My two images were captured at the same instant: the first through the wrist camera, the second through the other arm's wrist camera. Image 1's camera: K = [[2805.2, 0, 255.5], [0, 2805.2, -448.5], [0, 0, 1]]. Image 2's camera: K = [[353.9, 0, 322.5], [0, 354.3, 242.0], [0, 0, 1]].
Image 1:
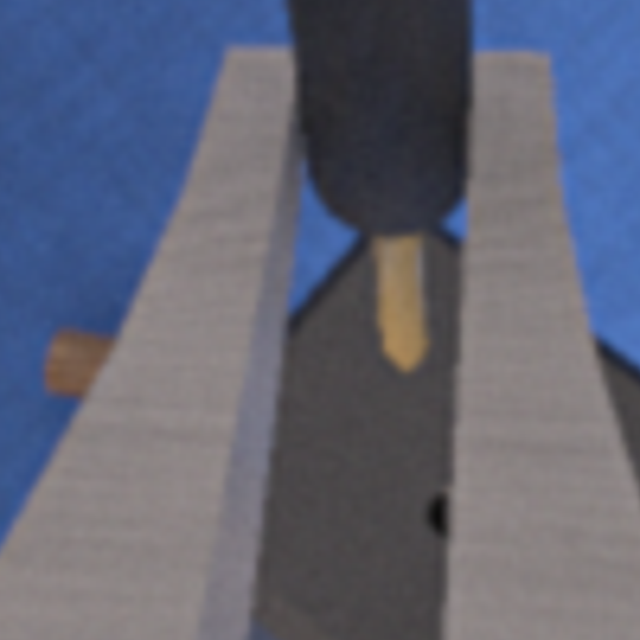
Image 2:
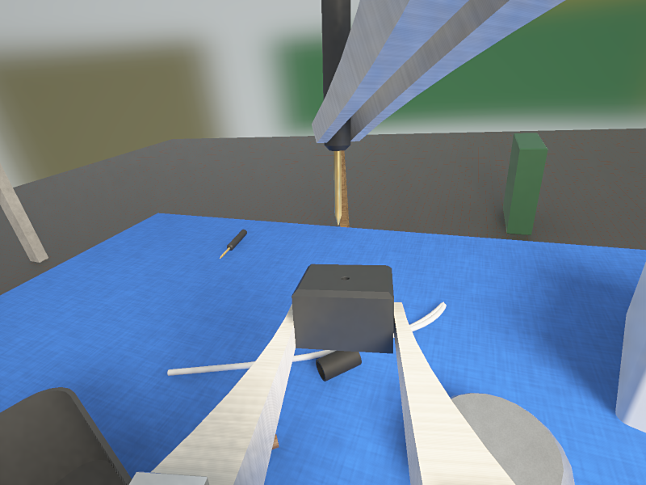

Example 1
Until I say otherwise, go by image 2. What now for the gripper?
Move the grasped tool 2.4 mm right and 0.7 mm farther from the camera. Then slide it straight in.
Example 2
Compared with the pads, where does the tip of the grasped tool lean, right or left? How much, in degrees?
0 degrees
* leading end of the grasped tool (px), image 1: (407, 368)
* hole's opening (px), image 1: (450, 511)
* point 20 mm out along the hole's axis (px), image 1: (443, 403)
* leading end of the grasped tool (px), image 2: (338, 225)
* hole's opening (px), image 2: (345, 278)
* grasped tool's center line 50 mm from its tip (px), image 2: (337, 95)
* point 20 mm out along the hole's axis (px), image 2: (344, 234)
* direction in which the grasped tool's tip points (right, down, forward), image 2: [0.02, 0.95, 0.31]
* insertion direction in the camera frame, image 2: [0.04, 0.96, 0.29]
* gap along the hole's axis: 24.2 mm
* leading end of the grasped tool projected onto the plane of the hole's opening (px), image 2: (339, 278)
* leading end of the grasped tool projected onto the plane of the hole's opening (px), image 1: (419, 502)
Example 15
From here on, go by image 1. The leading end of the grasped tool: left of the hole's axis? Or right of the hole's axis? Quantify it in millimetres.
left, 2.3 mm
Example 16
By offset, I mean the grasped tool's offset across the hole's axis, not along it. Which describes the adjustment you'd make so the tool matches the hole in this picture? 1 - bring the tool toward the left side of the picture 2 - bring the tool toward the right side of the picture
2
